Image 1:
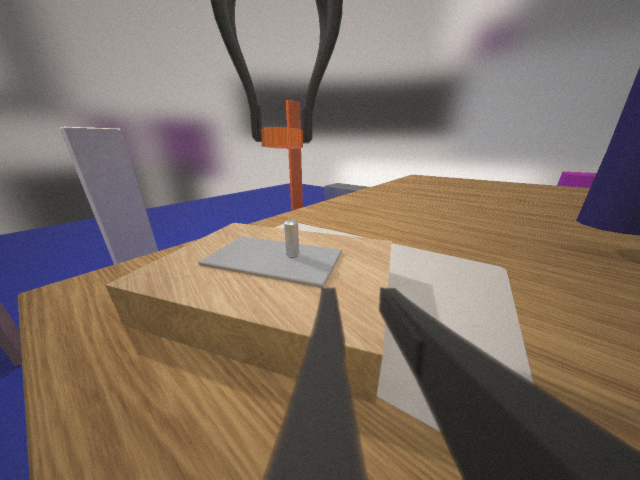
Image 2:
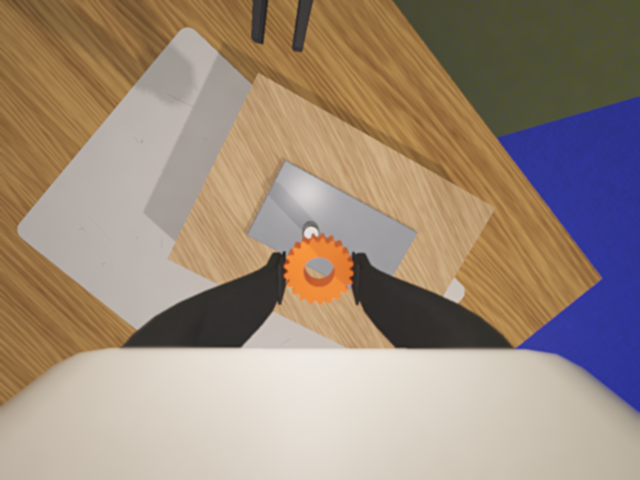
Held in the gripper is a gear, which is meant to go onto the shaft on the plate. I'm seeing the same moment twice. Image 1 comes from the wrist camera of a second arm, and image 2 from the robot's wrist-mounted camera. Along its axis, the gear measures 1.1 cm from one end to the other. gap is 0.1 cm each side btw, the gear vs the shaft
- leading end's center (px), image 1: [282, 147]
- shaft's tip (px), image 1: [291, 220]
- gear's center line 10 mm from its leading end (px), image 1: [282, 131]
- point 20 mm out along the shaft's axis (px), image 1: [289, 195]
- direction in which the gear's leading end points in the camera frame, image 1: [-0.02, 0.95, 0.30]
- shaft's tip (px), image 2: [311, 233]
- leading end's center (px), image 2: [319, 264]
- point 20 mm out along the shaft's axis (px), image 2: [311, 238]
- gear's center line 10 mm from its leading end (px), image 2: [319, 271]
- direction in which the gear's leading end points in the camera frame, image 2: [0.00, -0.23, 0.97]
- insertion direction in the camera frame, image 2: [-0.04, -0.14, 0.99]
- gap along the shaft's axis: 54 mm
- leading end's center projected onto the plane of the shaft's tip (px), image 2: [315, 246]
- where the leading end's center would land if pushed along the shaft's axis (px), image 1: [286, 218]
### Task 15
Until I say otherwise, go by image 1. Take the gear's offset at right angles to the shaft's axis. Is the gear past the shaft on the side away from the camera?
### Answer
Yes
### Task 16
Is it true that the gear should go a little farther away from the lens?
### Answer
No
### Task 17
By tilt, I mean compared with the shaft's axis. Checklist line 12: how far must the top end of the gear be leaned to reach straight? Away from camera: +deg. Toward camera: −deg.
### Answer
-6°
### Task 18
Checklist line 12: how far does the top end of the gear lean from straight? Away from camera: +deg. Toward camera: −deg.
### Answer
6°
